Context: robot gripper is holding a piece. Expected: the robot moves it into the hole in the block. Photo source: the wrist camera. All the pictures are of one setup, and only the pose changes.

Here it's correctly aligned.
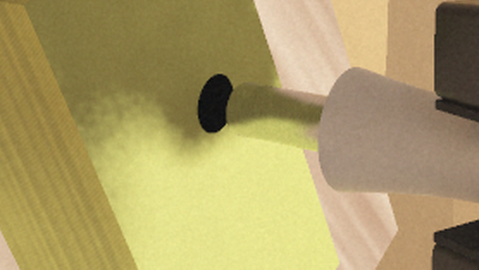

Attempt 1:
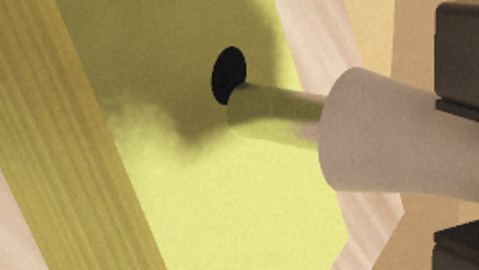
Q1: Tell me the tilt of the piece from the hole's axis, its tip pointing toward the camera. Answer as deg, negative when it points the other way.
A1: 0

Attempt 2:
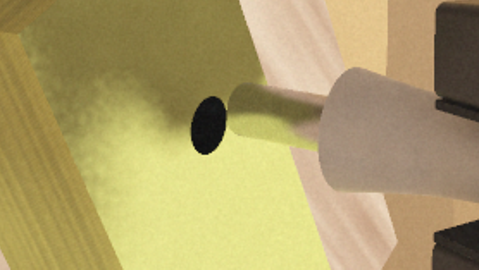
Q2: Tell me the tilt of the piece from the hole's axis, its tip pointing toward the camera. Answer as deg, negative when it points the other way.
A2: 1
